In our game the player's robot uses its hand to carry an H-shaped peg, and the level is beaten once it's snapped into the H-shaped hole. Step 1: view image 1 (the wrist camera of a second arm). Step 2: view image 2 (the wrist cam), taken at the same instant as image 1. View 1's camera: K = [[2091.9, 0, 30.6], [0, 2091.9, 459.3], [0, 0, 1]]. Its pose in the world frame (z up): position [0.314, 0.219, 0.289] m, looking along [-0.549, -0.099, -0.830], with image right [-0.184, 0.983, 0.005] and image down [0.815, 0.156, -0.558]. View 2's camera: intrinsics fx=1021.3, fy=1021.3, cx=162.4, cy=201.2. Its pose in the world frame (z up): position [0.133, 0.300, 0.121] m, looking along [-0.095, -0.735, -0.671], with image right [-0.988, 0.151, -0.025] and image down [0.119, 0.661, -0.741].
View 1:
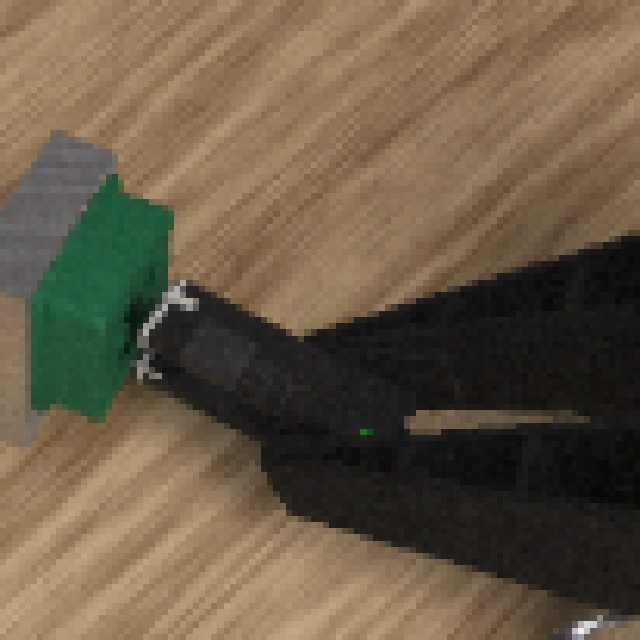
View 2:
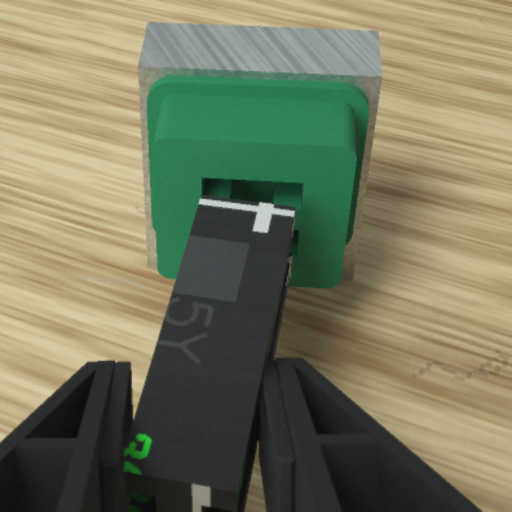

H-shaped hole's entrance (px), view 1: [136, 317]
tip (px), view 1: [155, 326]
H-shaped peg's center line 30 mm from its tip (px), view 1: [320, 411]
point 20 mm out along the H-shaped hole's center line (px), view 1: [251, 360]
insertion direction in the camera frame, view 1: [-0.90, -0.36, 0.24]
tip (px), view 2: [247, 234]
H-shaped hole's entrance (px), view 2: [250, 217]
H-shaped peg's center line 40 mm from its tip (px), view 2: [185, 488]
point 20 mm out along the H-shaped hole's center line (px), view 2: [243, 326]
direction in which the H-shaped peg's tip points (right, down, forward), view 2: [0.23, -0.67, 0.70]
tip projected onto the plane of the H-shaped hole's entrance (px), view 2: [248, 217]
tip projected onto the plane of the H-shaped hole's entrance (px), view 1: [135, 318]
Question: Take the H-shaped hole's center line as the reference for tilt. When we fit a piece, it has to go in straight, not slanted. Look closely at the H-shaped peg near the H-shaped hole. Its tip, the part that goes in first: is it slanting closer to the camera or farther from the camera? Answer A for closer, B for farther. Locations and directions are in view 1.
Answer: B
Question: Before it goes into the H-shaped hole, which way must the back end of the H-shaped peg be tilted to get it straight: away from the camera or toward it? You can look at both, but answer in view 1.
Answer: The back end must be tilted 3.1° away from the camera.
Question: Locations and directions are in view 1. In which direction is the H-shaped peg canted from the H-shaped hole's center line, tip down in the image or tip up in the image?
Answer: up
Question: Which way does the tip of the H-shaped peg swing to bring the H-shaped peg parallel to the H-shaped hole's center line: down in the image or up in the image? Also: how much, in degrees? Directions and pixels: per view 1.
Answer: down, 6.4°
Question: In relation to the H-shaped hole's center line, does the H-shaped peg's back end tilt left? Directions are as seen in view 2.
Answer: yes
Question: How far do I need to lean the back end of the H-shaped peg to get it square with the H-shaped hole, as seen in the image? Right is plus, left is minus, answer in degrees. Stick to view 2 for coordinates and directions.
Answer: 7.0°
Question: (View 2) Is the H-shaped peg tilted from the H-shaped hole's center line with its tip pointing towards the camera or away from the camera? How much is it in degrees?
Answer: towards, 1.5°
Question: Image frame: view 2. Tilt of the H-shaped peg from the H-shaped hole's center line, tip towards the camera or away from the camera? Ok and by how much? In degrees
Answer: towards, 1.5°
